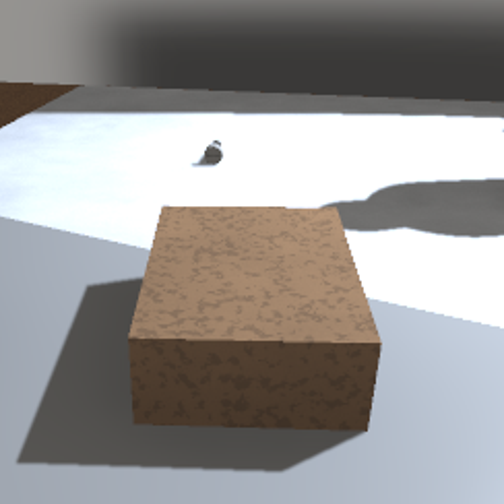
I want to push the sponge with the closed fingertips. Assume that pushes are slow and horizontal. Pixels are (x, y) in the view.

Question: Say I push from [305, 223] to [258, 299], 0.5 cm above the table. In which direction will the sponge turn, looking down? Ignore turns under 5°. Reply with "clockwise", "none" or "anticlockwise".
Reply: none
